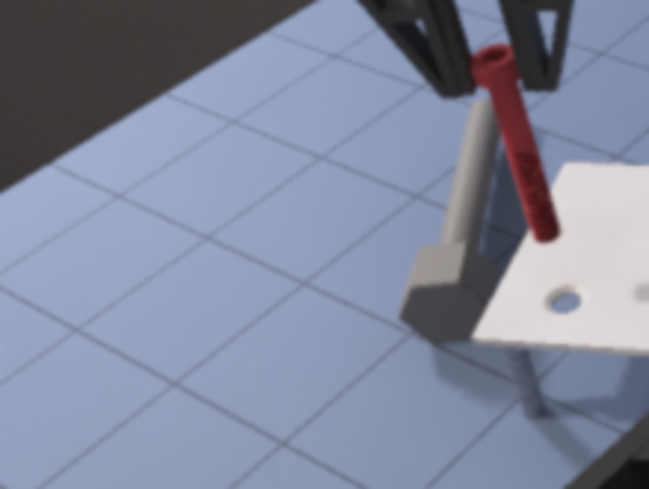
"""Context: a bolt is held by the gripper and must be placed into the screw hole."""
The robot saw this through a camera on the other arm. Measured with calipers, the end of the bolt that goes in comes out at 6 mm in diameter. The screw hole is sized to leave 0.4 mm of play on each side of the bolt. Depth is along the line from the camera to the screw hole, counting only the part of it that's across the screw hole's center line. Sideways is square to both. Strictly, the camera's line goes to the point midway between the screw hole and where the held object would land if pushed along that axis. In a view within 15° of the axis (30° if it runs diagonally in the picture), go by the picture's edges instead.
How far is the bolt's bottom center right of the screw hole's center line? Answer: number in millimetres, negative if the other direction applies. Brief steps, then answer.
Bottom at [547, 235], screw hole at [565, 299]
Gap along the axis ≈ 18.1 mm
Pushed straight in, it lands at [565, 299]
Its miss has a component of 0.0 px right
Scale that way ≈ 4.89 px/mm
Offset = 0.0 / 4.89 = 0.0 mm
=> 0.0
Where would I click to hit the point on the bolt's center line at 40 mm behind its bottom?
[499, 74]
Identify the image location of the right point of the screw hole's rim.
[581, 295]
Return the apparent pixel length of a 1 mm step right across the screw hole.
4.9
